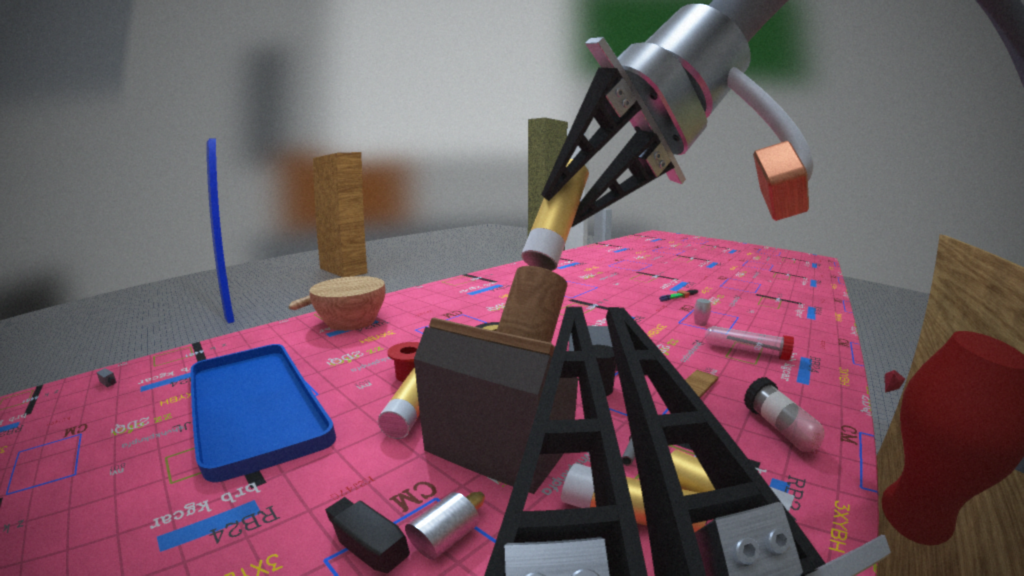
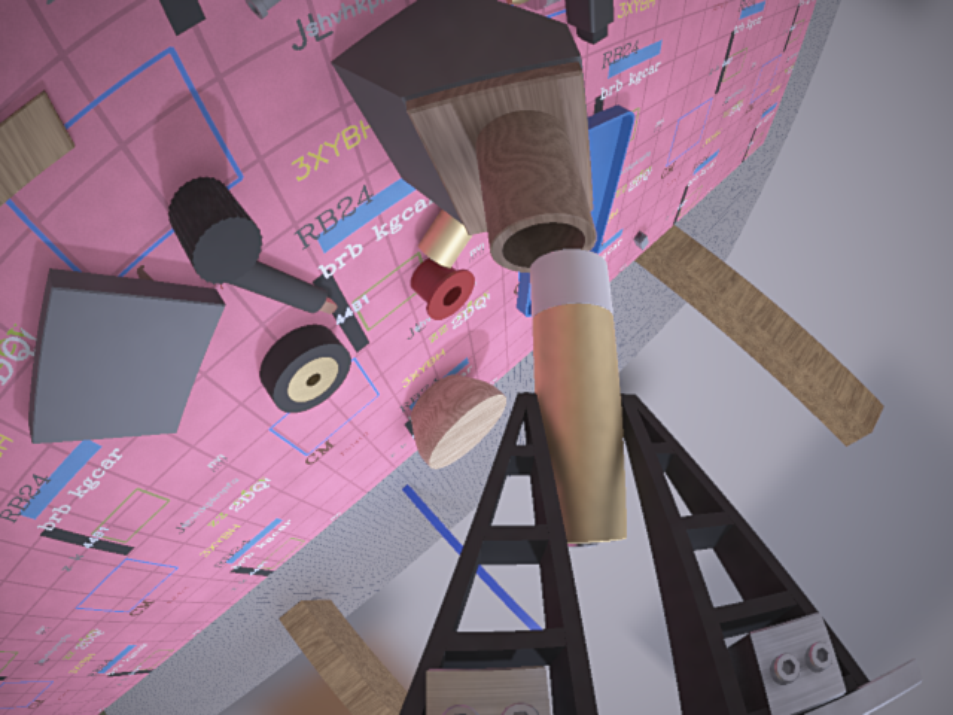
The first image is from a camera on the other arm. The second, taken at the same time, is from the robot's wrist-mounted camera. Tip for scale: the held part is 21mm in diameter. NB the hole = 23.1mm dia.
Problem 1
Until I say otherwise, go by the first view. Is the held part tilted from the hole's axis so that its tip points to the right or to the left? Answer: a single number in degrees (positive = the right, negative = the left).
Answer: -3
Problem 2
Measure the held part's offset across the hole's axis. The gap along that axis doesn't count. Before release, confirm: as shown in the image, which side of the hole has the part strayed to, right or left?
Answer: Left
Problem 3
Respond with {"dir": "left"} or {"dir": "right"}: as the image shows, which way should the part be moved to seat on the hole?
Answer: {"dir": "right"}
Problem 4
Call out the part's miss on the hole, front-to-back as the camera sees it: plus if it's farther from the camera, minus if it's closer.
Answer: -3.9 mm
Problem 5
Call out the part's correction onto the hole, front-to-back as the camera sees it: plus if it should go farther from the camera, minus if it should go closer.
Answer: +3.9 mm
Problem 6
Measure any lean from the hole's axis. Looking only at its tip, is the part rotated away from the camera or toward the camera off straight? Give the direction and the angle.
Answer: Toward the camera, 5°
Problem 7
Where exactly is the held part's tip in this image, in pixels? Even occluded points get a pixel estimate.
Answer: (538, 261)
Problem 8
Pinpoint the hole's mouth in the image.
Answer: (542, 277)
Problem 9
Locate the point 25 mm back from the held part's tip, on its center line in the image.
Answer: (552, 225)
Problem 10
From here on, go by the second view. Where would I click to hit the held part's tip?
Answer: (568, 268)
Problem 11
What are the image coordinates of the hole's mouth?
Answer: (544, 246)
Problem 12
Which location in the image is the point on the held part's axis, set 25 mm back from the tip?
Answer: (575, 356)
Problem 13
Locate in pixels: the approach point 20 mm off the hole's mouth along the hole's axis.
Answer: (556, 312)
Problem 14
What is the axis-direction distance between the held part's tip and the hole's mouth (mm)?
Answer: 6.9
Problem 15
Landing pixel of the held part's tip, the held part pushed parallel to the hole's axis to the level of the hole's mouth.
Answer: (563, 246)
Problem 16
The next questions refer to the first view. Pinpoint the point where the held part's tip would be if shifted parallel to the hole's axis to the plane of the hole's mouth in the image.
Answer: (535, 272)
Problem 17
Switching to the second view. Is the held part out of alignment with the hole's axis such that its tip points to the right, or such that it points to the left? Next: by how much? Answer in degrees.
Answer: 6° right
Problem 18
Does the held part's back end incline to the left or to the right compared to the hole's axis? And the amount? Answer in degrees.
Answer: 6° left
